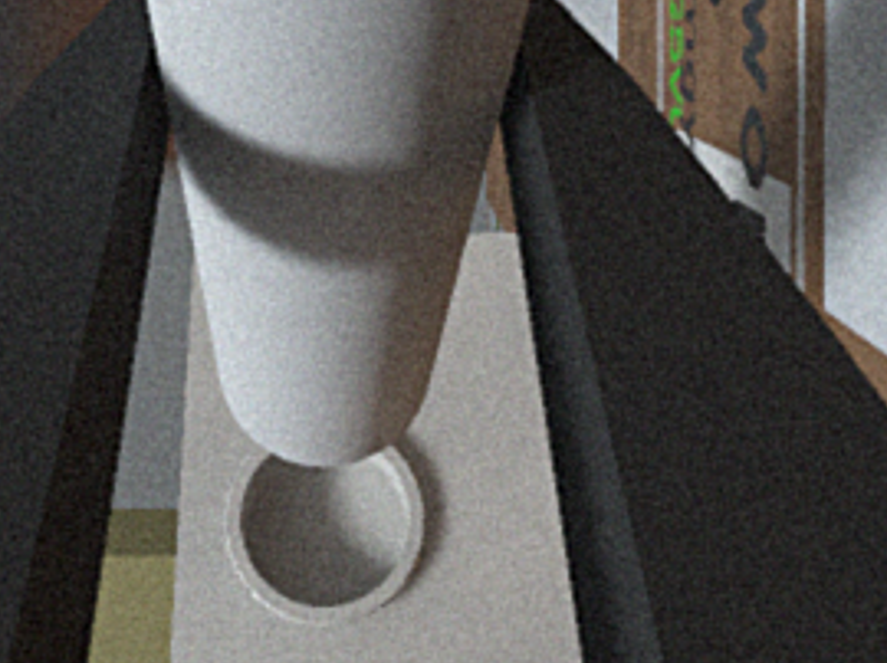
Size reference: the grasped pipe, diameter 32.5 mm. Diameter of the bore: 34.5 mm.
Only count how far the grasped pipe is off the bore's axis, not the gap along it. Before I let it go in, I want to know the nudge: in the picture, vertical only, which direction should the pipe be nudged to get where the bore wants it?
Down
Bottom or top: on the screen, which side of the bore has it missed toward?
top
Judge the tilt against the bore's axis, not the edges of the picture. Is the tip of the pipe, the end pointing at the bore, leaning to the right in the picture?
No
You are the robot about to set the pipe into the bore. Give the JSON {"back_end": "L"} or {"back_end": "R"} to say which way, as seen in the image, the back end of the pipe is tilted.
{"back_end": "R"}
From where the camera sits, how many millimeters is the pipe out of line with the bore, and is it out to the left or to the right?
2.9 mm, to the right
